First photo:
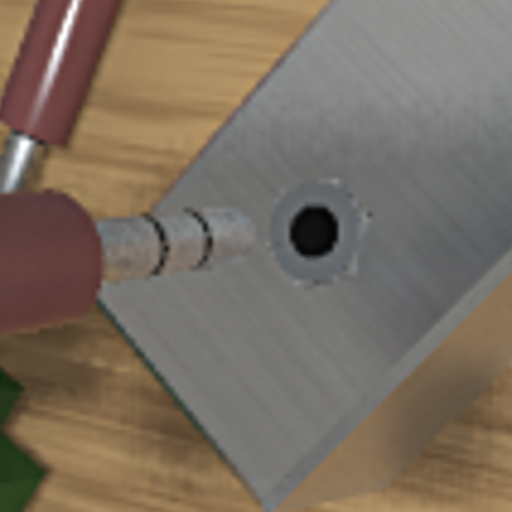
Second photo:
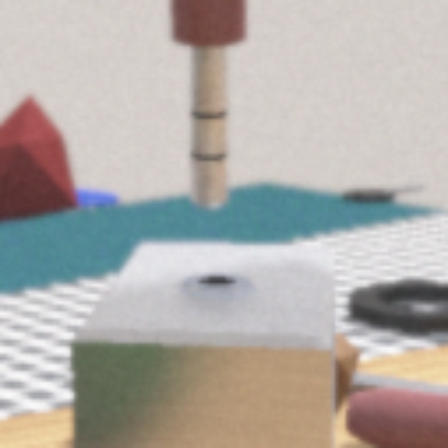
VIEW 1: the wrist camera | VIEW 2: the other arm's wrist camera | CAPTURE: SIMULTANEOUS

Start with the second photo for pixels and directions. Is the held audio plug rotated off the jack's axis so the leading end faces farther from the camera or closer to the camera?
farther
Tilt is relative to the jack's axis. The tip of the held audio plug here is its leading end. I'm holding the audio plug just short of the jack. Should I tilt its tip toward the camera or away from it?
Toward the camera.
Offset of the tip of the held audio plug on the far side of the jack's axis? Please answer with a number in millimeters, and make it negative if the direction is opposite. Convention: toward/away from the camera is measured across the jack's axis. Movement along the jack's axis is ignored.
-3
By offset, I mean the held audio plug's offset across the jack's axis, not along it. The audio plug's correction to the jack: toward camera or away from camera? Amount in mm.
Away from camera, 3 mm.
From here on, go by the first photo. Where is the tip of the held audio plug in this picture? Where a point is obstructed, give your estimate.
(236, 234)
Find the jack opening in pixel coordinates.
(314, 231)
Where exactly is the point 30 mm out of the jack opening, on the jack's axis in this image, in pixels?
(189, 205)
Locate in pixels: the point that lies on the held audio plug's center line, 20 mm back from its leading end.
(120, 248)
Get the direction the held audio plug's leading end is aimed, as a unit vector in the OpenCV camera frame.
[0.53, -0.17, 0.83]
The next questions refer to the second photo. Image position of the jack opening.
(217, 281)
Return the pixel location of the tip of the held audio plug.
(209, 203)
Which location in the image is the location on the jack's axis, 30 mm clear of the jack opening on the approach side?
(215, 113)
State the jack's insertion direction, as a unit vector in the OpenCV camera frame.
[0.02, 1.00, 0.10]
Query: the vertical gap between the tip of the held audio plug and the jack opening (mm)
15
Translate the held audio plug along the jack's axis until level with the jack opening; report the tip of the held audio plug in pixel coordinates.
(210, 285)
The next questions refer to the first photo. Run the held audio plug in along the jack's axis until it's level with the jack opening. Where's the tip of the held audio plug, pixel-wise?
(292, 244)
